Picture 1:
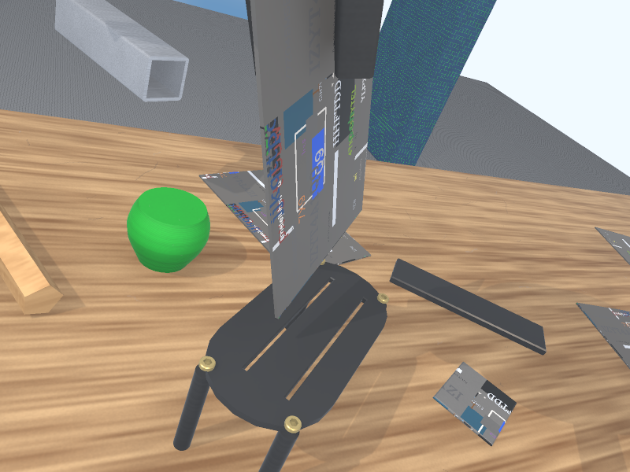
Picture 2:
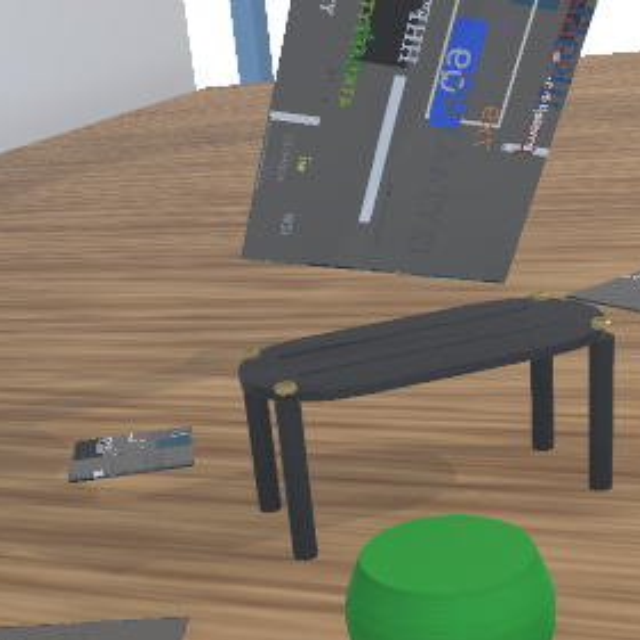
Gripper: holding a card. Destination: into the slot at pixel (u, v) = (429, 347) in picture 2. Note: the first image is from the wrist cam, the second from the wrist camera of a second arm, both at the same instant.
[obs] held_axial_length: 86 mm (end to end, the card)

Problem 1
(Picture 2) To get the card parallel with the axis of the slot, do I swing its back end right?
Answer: No

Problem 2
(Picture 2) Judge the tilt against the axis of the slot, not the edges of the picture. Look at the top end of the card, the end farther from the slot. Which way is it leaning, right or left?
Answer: Right

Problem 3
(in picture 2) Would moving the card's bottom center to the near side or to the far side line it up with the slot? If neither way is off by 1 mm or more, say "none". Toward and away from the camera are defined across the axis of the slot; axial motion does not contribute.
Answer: Far side

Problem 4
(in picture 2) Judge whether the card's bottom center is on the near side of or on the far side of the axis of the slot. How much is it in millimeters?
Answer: Near side, 4.9 mm

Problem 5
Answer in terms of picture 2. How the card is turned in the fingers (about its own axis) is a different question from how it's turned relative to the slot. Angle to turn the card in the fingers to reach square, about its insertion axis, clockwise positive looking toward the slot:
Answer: -29°

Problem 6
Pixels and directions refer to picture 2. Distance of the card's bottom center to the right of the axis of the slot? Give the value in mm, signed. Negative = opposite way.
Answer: -8.8

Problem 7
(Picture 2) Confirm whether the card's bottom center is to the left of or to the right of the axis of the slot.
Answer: Left

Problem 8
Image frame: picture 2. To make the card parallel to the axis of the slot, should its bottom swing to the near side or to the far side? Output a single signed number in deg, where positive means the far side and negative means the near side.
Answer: -7

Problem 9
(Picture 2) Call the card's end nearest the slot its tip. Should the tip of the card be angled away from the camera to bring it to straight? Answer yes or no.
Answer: no
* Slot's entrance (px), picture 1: [295, 317]
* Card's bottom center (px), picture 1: [323, 258]
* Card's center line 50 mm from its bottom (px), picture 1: [326, 105]
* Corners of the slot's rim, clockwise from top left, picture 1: [329, 278], [332, 280], [249, 367], [245, 365]
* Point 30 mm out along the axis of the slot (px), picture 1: [328, 239]
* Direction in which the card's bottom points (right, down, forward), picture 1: [0.00, 0.75, 0.66]
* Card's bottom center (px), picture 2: [377, 271]
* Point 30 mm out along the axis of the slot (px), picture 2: [419, 190]
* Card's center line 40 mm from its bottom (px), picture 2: [437, 47]
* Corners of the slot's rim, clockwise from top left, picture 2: [302, 372], [548, 322], [551, 324], [304, 374]
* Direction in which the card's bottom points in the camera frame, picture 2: [-0.20, 0.79, 0.58]
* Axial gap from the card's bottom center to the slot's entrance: 17.1 mm
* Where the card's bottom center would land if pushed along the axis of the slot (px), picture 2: [384, 359]
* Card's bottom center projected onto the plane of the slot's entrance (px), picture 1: [305, 299]
